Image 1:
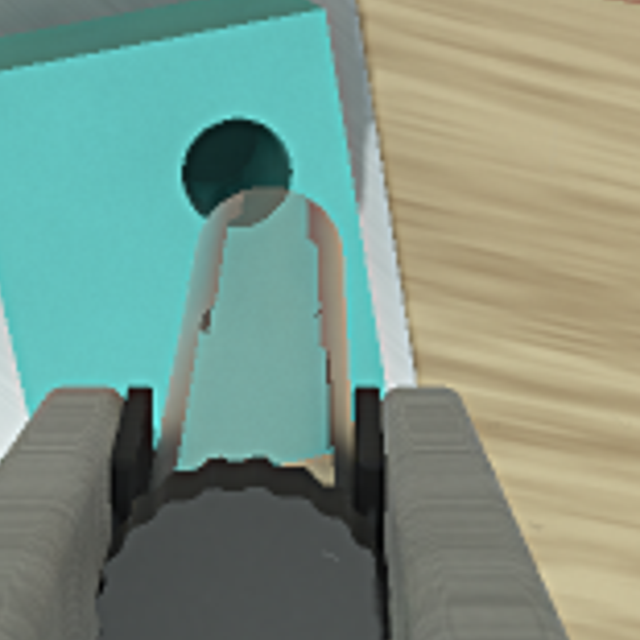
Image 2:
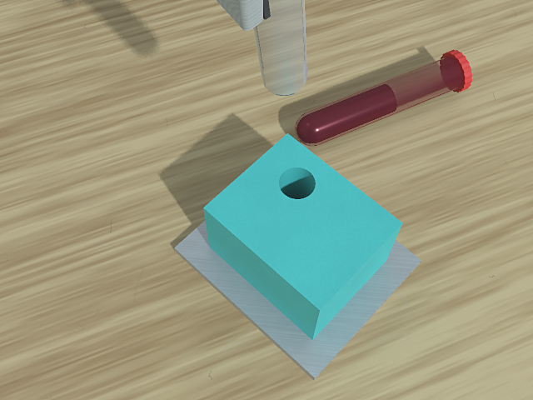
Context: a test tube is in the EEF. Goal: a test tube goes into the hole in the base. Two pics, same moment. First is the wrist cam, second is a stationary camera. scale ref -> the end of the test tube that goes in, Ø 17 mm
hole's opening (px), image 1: (237, 173)
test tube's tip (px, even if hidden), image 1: (269, 255)
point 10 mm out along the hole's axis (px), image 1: (246, 186)
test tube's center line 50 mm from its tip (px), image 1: (256, 433)
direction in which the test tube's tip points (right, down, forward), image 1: [0.00, -0.36, 0.93]
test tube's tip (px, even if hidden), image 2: (284, 76)
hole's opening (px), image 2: (297, 183)
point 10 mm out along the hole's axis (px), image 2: (298, 172)
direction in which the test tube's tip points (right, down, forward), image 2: [0.08, 0.32, 0.94]
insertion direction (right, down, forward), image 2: [-0.01, 0.48, 0.88]
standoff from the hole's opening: 0.078 m
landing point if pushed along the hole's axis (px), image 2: (278, 182)
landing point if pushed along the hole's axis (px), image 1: (194, 139)
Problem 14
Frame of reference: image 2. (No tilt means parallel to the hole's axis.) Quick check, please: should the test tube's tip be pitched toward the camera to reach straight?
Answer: Yes
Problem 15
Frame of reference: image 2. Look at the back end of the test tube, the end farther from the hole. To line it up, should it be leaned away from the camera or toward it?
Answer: Away
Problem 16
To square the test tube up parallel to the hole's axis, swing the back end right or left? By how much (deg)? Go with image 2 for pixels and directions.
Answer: right, 4.3 deg
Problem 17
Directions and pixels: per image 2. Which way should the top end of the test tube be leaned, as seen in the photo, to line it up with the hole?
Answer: Right
